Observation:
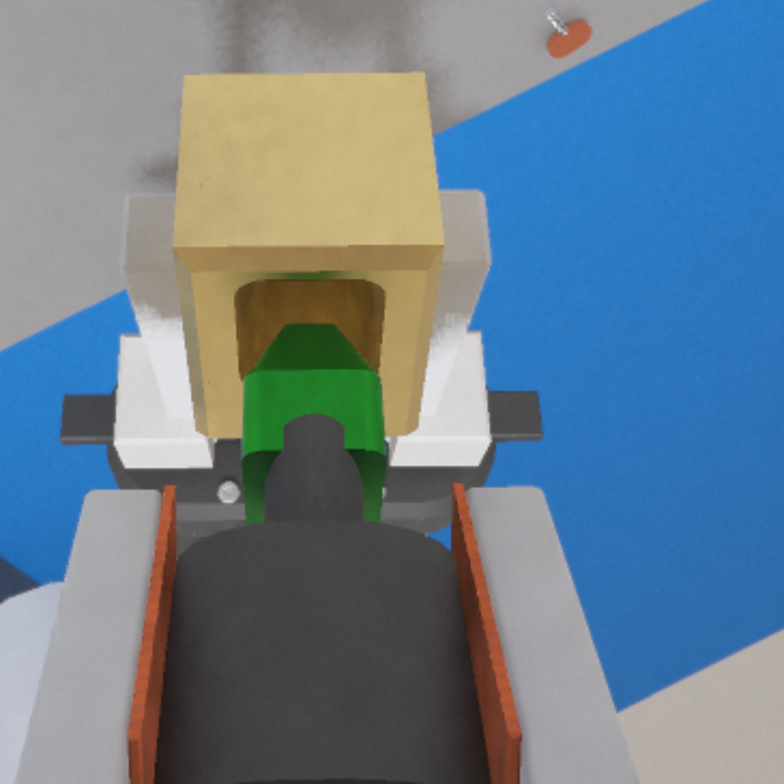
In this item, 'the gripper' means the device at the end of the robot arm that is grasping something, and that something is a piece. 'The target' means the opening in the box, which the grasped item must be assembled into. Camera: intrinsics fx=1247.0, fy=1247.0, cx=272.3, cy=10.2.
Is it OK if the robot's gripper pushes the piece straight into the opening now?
Yes. It's lined up and straight, so push it straight in.
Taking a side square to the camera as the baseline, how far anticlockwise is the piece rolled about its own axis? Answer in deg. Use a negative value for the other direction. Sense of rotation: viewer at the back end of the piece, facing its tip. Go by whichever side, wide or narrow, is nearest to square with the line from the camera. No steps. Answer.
-1
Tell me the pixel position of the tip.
[309, 345]
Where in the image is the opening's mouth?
[309, 338]
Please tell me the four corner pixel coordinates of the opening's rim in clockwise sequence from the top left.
[232, 280], [387, 278], [377, 389], [240, 390]
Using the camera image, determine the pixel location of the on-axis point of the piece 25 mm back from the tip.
[314, 521]
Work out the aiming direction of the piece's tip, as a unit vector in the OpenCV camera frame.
[0.00, -0.71, 0.71]
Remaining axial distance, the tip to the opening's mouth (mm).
1 mm
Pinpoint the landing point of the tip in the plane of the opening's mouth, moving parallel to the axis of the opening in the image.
[309, 338]
